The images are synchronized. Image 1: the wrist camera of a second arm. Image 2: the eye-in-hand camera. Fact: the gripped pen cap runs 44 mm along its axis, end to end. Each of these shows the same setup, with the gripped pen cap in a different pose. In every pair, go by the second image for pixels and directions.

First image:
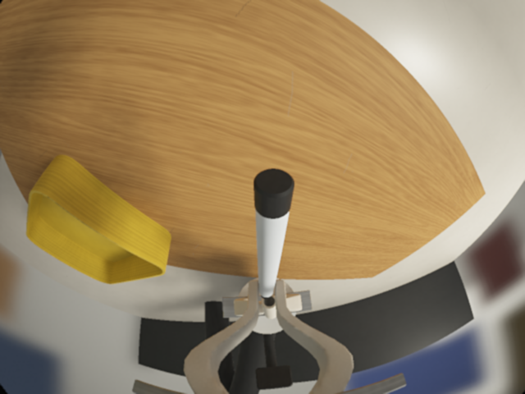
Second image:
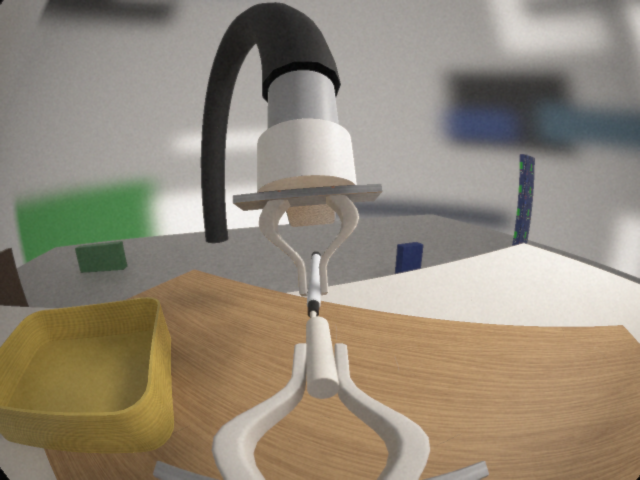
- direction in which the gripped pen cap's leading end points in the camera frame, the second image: [-0.07, -0.19, 0.98]

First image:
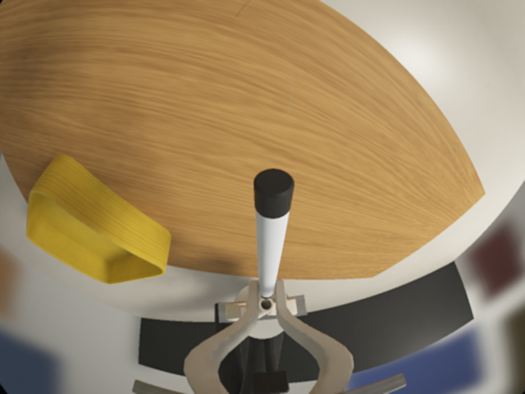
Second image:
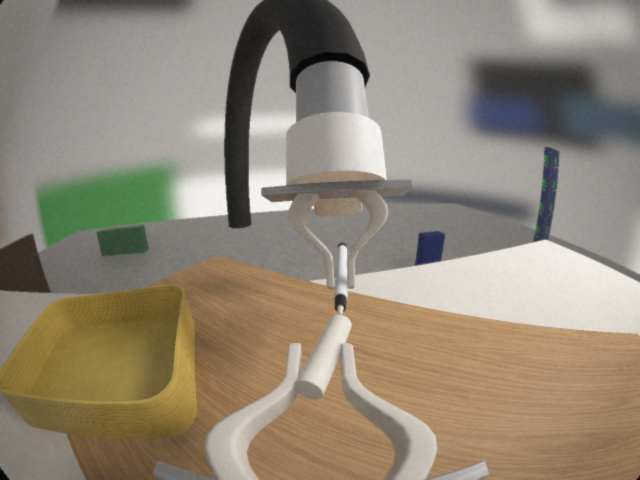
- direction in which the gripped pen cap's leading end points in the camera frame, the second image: [0.32, -0.28, 0.90]

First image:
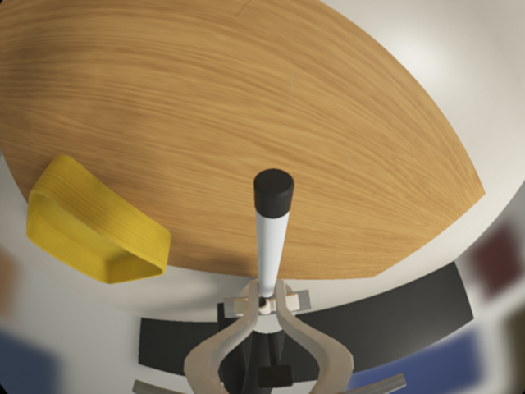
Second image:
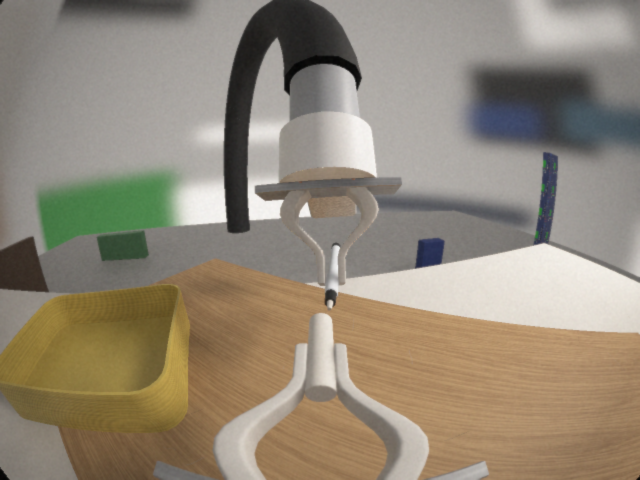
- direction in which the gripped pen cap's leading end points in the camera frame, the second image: [-0.01, -0.32, 0.95]

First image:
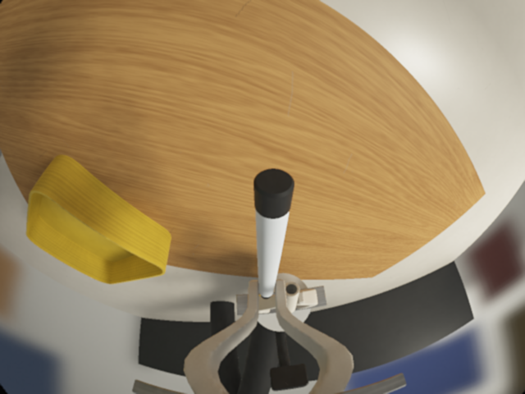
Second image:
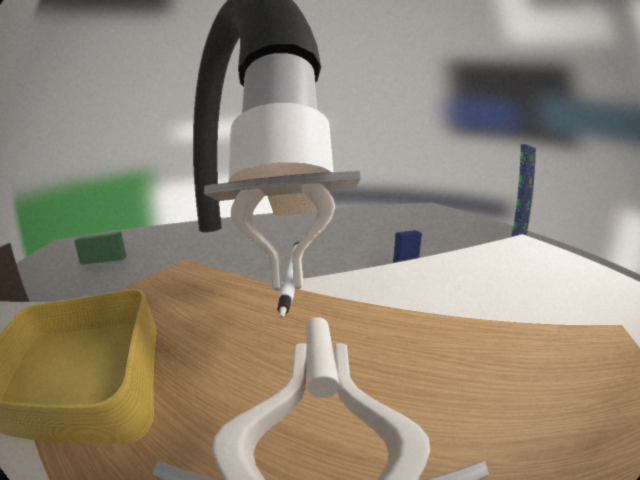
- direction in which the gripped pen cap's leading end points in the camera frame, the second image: [-0.07, -0.17, 0.98]

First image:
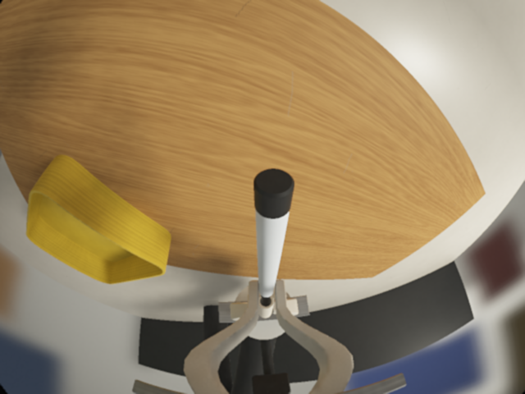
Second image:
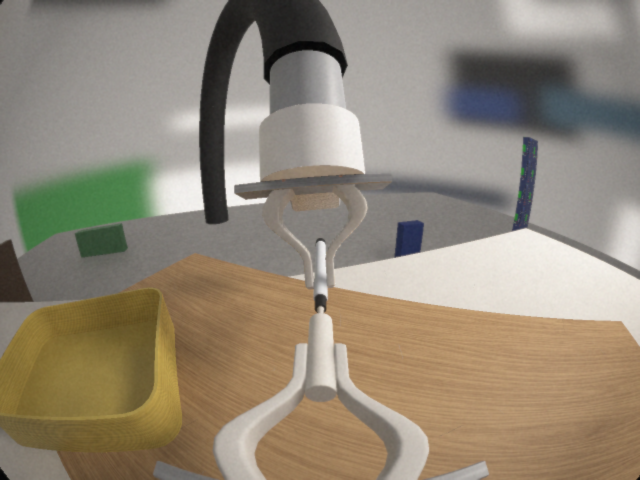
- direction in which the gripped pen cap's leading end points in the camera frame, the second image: [-0.01, -0.32, 0.95]

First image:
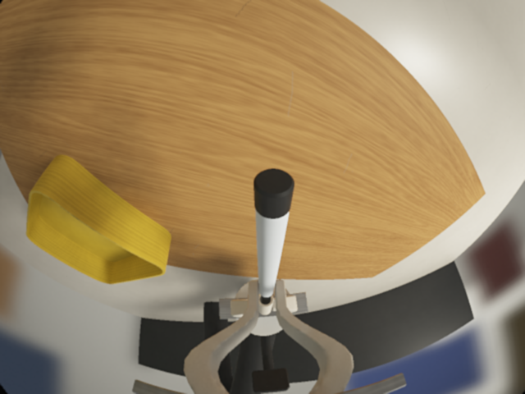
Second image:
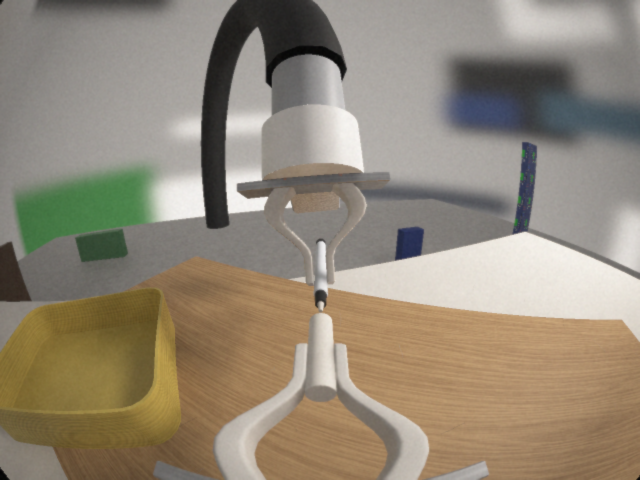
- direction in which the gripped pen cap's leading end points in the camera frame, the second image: [-0.01, -0.32, 0.95]
